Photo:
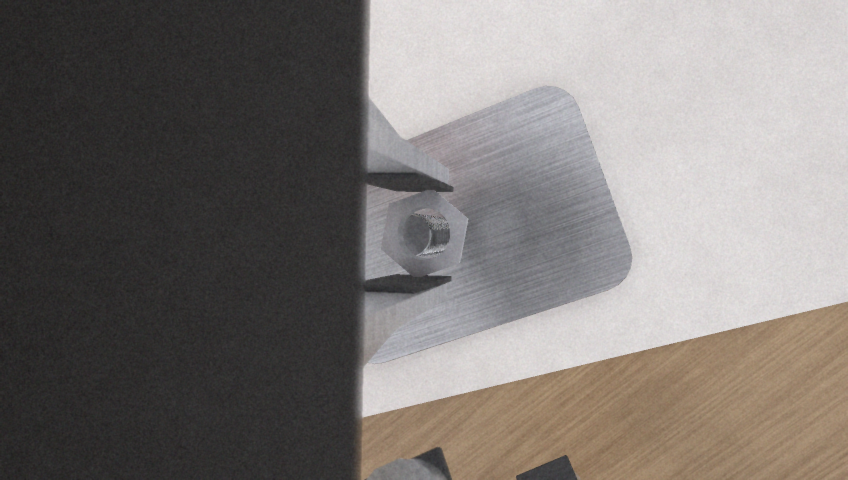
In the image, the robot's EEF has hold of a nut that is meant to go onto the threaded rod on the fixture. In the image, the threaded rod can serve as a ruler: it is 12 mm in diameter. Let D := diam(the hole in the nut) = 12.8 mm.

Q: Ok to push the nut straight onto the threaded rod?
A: Not yet. Tilt the nut's tail end 8° to the left, pivoting on its leading end. Move the nut 5.7 mm to the left and 0.5 mm toward the bottom of the picture. Then guide it straight on.
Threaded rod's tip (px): (409, 235)
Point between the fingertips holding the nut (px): (424, 233)
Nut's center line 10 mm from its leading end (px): (423, 233)
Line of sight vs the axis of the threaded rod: 15°
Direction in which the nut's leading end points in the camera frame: [0.10, -0.01, 1.00]
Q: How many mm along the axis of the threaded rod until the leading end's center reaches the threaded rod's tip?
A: Can't tell exactly from nearly end-on: about 1 to 19 mm. A look from the side would help.
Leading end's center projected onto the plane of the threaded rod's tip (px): (430, 233)
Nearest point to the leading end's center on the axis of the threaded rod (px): (406, 235)
